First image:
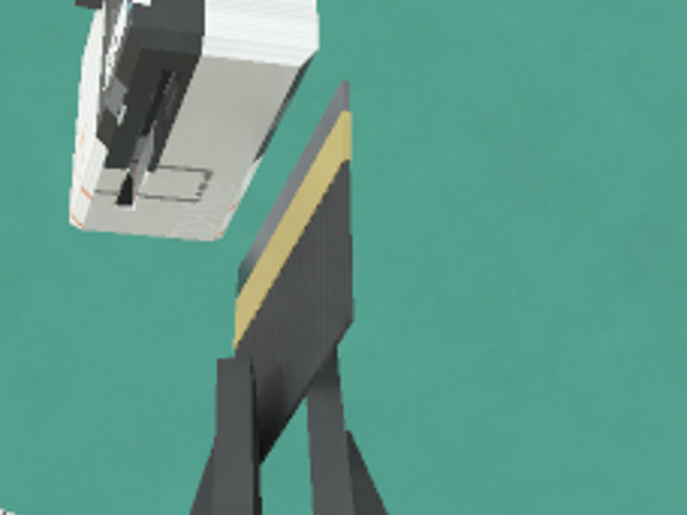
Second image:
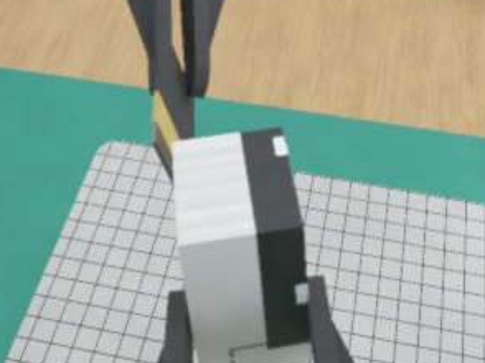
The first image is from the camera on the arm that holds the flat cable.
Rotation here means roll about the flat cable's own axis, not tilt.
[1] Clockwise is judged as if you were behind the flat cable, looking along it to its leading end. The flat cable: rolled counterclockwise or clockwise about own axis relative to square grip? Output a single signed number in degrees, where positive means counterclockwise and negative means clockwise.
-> -25

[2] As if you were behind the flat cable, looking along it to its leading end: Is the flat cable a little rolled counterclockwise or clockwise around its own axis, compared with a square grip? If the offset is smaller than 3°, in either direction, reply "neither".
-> clockwise

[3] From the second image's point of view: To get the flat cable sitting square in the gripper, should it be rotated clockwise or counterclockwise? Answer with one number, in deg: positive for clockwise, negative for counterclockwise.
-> 25

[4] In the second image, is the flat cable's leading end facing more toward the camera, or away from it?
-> toward

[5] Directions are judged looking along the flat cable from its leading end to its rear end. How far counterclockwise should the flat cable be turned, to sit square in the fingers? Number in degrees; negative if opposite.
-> -25
